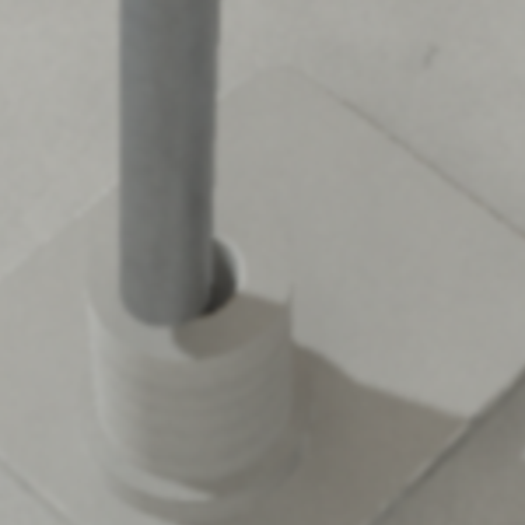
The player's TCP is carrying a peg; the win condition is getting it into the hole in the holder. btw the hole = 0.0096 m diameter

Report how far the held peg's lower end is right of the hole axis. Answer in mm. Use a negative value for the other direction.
-2.3

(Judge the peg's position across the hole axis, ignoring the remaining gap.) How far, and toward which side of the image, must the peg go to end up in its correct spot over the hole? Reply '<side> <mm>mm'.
right 2.3mm

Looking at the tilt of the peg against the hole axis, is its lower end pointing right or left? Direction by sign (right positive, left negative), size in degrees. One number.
-2.6

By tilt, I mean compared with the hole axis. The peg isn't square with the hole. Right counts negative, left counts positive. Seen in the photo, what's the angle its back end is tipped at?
-2.6°

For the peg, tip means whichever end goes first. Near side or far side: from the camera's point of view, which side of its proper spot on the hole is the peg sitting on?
Near side

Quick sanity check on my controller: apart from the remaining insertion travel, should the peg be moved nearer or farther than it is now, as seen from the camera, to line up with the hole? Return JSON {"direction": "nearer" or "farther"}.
{"direction": "farther"}
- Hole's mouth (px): [189, 272]
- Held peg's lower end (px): [165, 290]
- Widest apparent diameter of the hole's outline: 102 px
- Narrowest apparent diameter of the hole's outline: 84 px
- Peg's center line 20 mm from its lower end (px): [167, 152]
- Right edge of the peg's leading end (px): [210, 288]
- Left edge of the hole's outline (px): [138, 275]
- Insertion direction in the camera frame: [-0.05, 0.69, 0.73]
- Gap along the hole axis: 2.8 mm
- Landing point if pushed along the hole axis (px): [166, 307]
